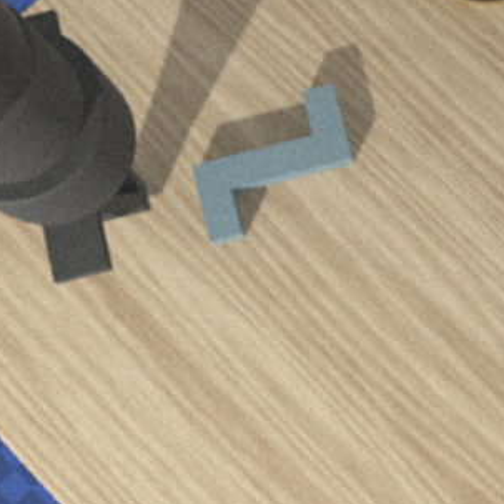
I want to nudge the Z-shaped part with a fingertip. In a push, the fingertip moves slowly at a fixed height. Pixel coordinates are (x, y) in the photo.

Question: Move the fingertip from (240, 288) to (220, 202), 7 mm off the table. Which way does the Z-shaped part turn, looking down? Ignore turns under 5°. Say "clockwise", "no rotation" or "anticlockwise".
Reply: clockwise
